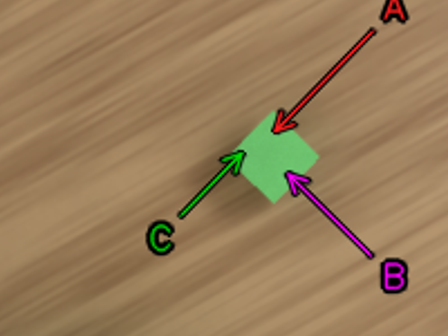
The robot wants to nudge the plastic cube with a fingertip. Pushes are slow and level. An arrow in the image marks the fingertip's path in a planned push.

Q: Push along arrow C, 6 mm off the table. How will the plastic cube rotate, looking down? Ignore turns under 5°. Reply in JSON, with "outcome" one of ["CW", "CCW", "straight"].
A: {"outcome": "CW"}
